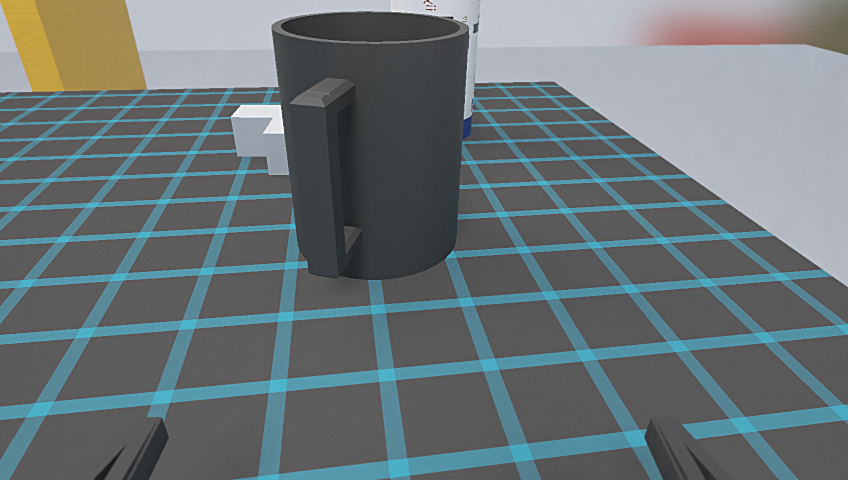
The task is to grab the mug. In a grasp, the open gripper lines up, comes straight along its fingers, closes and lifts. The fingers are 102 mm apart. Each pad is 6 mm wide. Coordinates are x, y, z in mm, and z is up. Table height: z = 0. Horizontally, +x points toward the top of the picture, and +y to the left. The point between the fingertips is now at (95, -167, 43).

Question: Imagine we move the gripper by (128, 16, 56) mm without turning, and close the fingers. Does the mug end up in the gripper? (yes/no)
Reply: no

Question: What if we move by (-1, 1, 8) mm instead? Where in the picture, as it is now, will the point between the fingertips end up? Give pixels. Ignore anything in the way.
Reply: (402, 405)

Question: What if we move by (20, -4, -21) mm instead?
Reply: (425, 417)

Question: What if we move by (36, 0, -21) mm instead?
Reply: (411, 374)

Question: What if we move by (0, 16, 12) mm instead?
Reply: (331, 386)

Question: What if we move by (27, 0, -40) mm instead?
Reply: (410, 444)
